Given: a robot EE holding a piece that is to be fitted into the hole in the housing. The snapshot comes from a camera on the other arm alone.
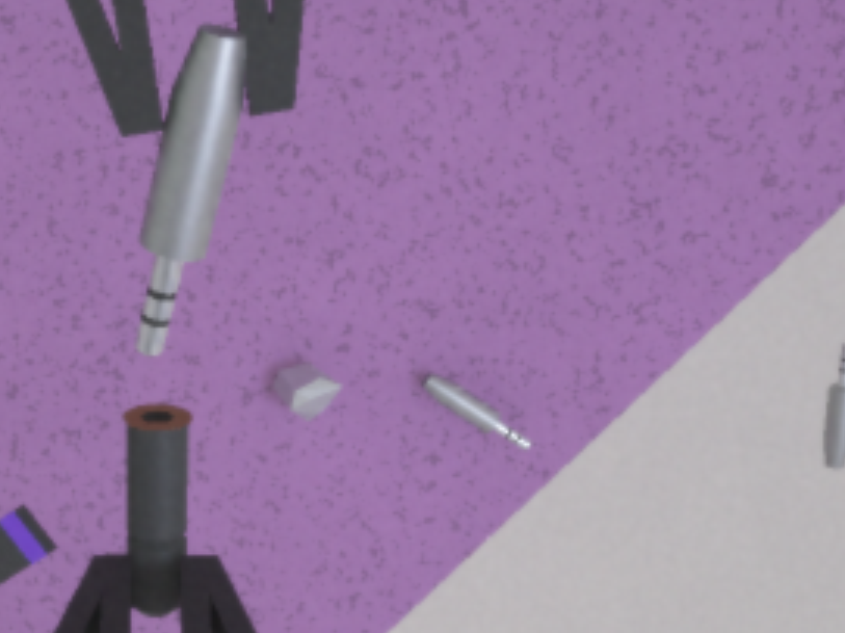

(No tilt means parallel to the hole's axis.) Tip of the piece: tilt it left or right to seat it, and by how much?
Right by 12°
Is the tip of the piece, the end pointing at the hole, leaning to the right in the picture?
No
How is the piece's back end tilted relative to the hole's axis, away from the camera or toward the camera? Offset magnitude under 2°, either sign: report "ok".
toward
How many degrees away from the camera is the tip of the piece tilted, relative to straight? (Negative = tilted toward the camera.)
7°
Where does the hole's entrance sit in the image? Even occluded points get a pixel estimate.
(157, 417)
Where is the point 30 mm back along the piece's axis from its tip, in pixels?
(203, 114)
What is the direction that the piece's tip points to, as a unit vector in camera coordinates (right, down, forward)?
[-0.20, 0.85, 0.48]
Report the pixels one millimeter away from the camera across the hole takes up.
3.1
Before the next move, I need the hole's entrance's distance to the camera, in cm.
17.1 cm
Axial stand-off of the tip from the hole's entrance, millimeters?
7 mm
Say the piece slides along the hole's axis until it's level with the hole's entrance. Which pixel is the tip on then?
(147, 408)
